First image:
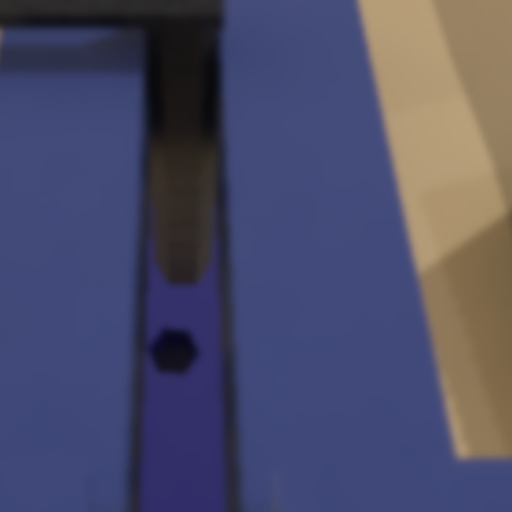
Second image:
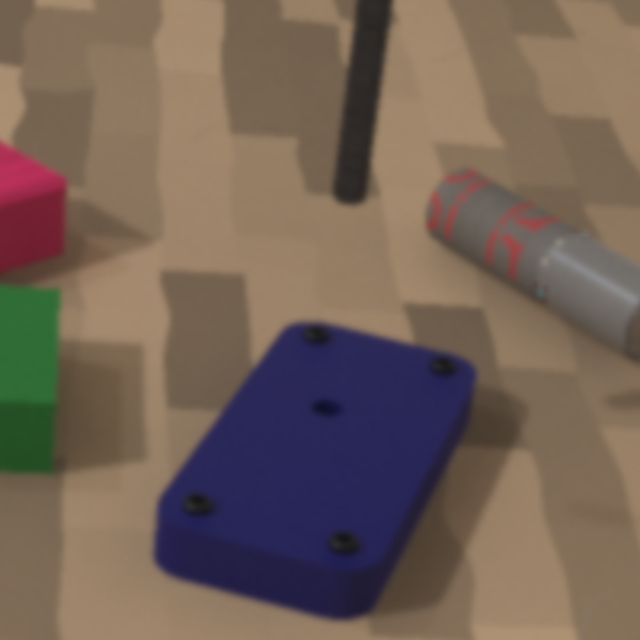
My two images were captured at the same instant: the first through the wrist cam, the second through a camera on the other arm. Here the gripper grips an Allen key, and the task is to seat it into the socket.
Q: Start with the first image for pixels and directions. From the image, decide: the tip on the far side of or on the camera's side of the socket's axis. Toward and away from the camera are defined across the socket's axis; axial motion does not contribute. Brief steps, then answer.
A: The first image: tip at (182, 261), socket at (173, 351)
The second image: tip at (348, 200), socket at (327, 408)
Let g be the gap along the axis, d the offset away from the first image's camera, and s the offset to the right in the first image
s ≈ 0.9 mm
In the first image it looks 7.4 mm out along the axis: 0.29 g + 0.96 d - 0.01 s = 7.4
In the second image it looks 29.0 mm out along the axis: 0.86 g - 0.5 d + 0.05 s = 29.0
Solving: g = 32.5 mm, d = -2.1 mm
Answer: camera's side
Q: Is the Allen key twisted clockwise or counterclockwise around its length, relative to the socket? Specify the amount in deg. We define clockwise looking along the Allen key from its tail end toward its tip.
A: counterclockwise, 7 degrees
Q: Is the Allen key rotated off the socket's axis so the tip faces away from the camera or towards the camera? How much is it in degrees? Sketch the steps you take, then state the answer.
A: Tip at (182, 261)
50 mm back along its center line: (182, 58)
If it were straight, that would be at (180, 3)
The difference has a component of 54.4 px towards the camera
At about 14.32 px/mm, that's 54.4 / 14.32 = 3.8 mm
Its tail end leans asin(3.8 / 50) = 4° that way, so its tip points away from the camera
Answer: away, 4 degrees
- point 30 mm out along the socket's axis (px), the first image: (171, 246)
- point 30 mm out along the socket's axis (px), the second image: (350, 223)
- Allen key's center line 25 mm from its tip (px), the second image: (371, 25)
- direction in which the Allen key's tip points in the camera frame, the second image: [-0.14, 0.88, 0.45]
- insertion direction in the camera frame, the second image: [-0.13, 0.85, 0.52]
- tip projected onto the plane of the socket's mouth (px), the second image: (323, 399)
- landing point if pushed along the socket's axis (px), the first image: (183, 372)
